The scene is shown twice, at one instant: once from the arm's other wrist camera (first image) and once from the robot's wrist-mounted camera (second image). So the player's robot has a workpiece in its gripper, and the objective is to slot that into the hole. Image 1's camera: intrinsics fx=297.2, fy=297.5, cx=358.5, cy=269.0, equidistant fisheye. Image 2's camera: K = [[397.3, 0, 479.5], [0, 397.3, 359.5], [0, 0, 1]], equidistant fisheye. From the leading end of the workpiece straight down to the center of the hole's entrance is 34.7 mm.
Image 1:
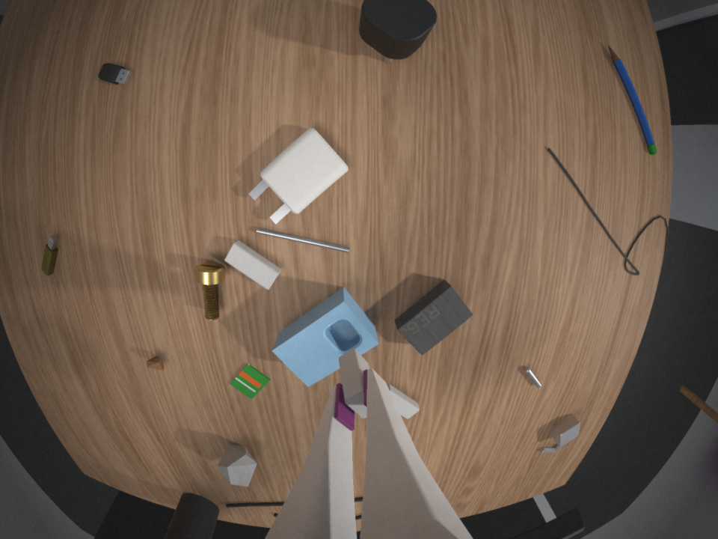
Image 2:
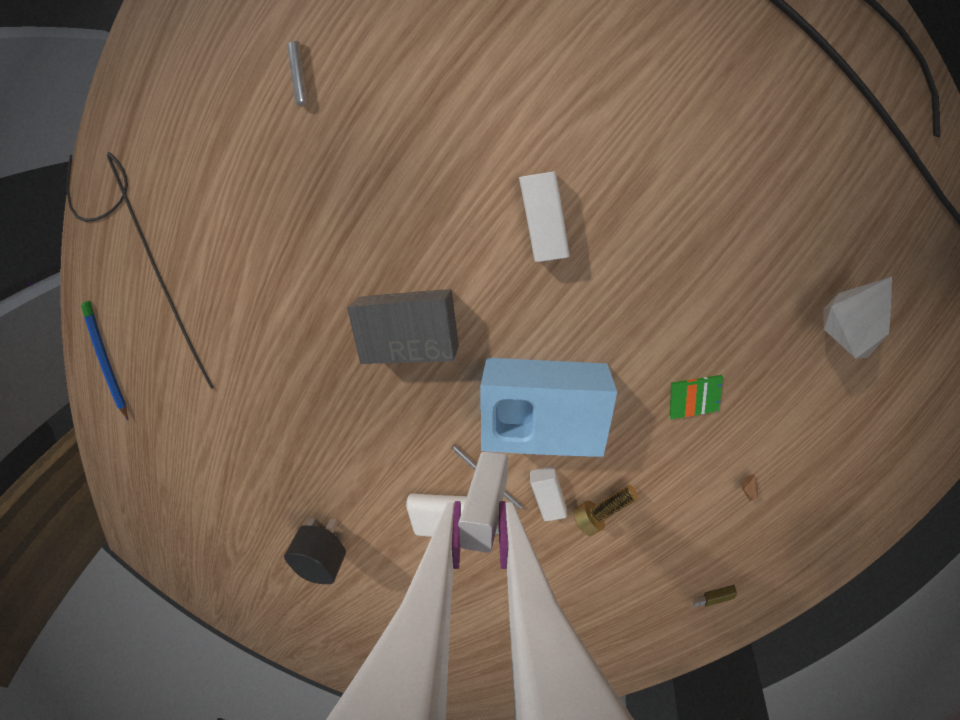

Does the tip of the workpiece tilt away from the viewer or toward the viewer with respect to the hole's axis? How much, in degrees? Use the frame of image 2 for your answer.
2° away
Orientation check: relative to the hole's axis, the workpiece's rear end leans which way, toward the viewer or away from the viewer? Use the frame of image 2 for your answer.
Toward
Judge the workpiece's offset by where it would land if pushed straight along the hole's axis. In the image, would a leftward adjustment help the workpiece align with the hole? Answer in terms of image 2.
No
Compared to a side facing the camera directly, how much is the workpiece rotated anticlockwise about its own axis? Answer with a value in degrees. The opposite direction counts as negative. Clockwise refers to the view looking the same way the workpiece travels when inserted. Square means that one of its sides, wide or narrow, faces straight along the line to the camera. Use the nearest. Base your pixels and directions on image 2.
10
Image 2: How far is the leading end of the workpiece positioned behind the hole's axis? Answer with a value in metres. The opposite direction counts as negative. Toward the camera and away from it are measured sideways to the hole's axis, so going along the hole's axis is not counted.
-0.0008
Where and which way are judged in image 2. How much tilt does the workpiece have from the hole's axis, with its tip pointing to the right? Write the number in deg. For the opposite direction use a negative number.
5
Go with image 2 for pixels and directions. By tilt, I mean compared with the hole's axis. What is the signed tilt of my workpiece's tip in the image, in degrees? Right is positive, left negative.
5°
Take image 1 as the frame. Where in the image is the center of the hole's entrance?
[342, 337]
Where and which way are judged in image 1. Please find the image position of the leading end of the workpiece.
[353, 361]
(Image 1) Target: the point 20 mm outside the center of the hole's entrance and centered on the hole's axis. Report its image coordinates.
[342, 352]
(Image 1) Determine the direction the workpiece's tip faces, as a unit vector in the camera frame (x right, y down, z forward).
[-0.14, -0.26, 0.96]
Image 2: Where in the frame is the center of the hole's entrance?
[514, 421]
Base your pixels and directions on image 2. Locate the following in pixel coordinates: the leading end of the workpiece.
[494, 467]
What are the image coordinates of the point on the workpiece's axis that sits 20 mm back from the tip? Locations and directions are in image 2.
[485, 501]
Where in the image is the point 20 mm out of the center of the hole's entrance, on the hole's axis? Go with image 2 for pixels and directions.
[512, 447]
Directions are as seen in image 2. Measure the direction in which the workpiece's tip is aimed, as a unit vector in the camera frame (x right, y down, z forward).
[0.19, -0.42, 0.88]
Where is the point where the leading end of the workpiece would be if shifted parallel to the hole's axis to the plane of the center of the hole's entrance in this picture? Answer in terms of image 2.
[500, 418]
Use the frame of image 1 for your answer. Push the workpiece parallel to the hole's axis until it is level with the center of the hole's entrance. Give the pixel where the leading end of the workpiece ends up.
[351, 332]
